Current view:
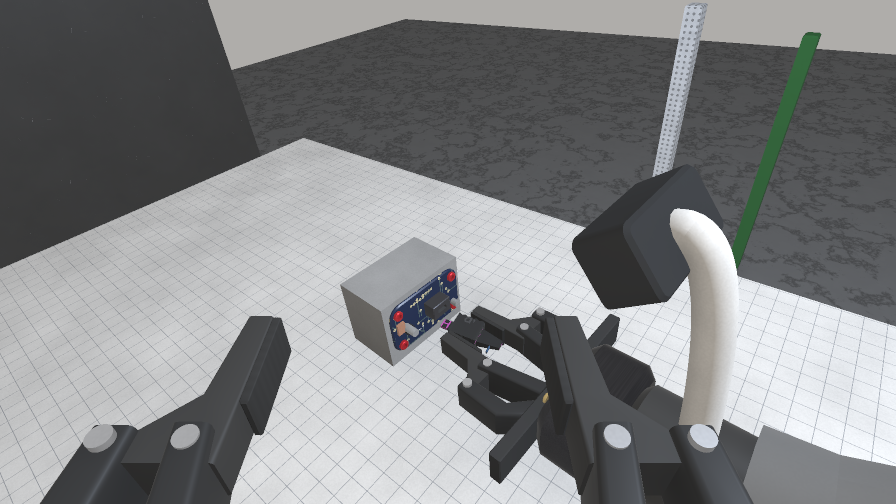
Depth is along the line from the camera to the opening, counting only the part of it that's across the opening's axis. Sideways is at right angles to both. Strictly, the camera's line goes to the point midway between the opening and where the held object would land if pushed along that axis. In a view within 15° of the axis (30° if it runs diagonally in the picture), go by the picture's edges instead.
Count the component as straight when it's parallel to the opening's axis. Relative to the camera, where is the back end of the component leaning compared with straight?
Away from the camera
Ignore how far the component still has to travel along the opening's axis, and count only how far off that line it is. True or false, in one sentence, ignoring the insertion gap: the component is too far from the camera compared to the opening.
False, it is not too far from the camera.
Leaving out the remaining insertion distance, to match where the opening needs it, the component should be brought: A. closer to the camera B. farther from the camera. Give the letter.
B
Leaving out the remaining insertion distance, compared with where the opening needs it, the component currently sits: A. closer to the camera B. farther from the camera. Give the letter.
A
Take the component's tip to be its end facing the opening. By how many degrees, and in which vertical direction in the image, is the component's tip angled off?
9.2° down
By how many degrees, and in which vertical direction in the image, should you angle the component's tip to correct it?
9.2° up
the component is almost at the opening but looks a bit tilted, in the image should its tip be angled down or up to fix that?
its tip should be angled up.
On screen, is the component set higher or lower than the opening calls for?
lower
